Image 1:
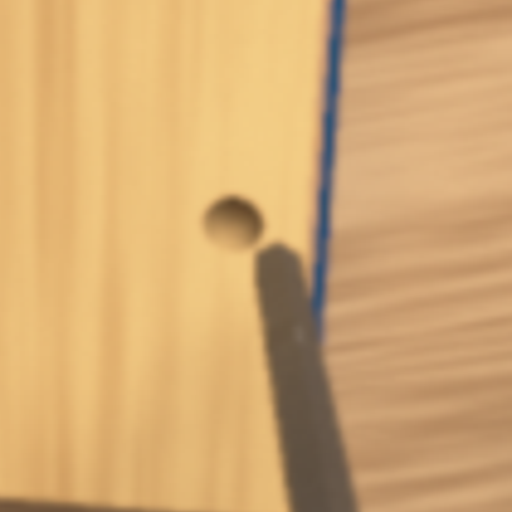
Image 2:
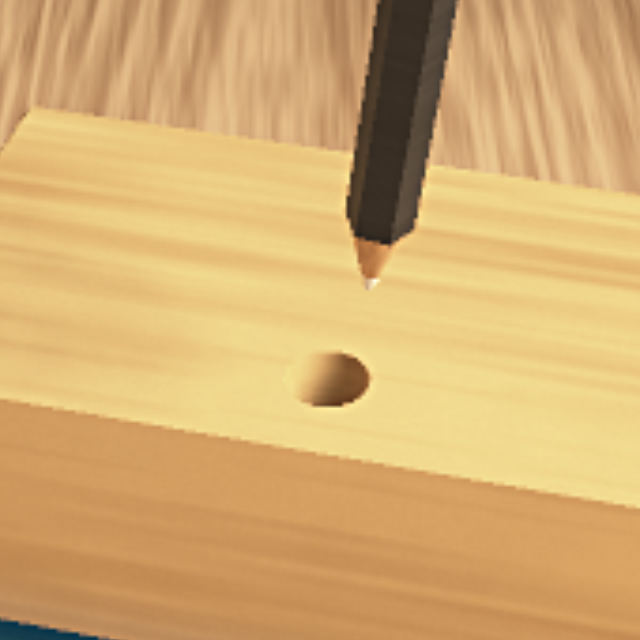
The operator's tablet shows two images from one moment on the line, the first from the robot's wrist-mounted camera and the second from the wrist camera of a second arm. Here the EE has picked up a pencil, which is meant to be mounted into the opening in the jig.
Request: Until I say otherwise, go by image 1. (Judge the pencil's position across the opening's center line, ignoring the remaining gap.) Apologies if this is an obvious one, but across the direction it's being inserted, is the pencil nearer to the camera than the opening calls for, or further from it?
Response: nearer

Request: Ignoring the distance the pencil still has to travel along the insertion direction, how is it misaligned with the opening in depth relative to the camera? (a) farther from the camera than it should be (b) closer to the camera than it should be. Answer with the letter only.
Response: b

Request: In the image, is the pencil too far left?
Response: No

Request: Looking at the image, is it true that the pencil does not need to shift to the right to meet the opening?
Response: Yes

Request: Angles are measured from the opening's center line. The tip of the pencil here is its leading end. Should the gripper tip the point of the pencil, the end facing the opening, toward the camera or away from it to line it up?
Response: Toward the camera

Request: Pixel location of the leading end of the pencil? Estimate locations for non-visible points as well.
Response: [273, 244]

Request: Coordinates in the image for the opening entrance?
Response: [233, 224]

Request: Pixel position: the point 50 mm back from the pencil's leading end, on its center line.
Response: [295, 363]

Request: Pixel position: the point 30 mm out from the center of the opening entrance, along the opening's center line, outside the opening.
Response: [212, 309]

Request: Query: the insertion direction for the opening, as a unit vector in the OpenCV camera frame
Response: [0.07, -0.47, 0.88]

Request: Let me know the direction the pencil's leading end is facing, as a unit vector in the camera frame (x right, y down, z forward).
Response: [-0.06, -0.35, 0.93]

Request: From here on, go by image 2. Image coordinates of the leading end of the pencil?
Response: [368, 287]

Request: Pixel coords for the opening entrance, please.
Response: [327, 378]

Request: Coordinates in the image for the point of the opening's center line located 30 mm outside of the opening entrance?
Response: [328, 162]

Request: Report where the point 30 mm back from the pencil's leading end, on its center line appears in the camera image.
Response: [404, 74]

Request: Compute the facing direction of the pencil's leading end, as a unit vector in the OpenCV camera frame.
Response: [-0.13, 0.75, 0.65]

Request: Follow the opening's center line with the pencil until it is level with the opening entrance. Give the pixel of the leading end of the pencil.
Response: [365, 430]

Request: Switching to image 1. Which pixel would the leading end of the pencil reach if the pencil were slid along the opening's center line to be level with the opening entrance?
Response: [283, 191]
